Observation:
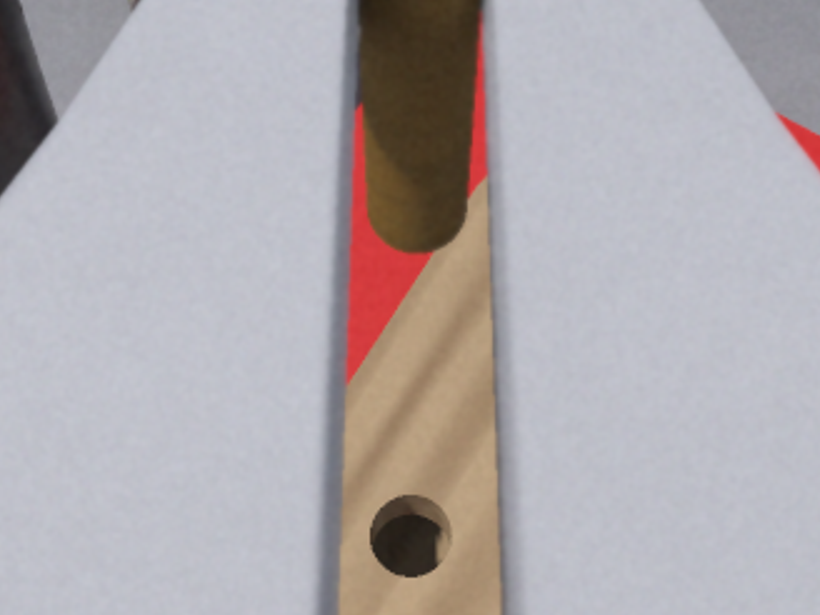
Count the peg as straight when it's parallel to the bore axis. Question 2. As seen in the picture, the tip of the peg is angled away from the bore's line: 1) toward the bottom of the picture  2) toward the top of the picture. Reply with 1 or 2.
2

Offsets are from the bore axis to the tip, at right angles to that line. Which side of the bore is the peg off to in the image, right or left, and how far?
Right, 0.8 mm
